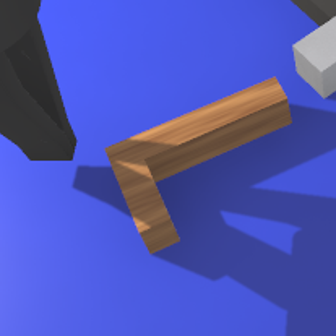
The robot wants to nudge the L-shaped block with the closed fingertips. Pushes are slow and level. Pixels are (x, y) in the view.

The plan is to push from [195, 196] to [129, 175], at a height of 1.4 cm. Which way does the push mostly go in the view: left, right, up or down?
left

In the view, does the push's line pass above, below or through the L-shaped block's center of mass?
Below it

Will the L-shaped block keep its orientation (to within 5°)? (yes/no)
no
